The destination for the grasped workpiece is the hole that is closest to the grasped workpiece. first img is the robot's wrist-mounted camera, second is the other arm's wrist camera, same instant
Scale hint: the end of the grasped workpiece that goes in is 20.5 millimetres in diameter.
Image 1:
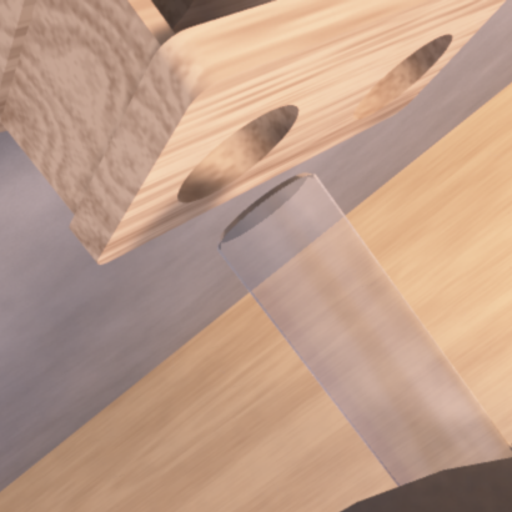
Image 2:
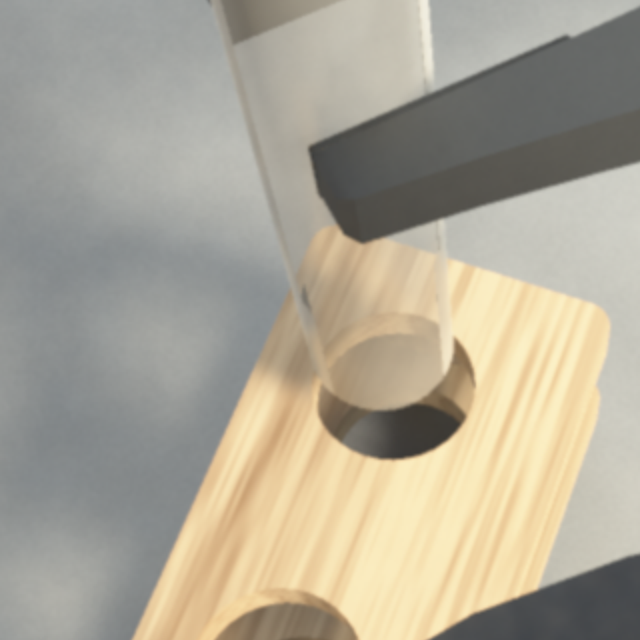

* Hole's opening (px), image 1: (238, 155)

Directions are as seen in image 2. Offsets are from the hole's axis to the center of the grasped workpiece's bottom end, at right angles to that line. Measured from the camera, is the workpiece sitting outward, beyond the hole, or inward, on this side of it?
Outward

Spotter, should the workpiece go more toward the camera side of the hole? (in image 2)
Yes
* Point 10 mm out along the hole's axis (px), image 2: (388, 354)
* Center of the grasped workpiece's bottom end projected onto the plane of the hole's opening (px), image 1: (229, 163)
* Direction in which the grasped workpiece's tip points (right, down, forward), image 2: [-0.05, 0.32, 0.95]
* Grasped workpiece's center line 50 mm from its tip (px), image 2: (345, 139)
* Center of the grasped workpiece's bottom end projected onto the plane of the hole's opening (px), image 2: (387, 375)
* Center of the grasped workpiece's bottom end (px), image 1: (263, 208)
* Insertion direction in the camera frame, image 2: [-0.05, 0.32, 0.95]
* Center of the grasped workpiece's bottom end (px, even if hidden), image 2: (382, 348)
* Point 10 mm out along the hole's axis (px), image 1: (277, 207)
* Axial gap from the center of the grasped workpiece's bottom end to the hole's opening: 9 mm
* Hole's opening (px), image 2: (393, 385)

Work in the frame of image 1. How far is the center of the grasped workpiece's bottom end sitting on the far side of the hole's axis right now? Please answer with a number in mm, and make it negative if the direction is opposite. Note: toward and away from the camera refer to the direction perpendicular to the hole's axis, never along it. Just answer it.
0
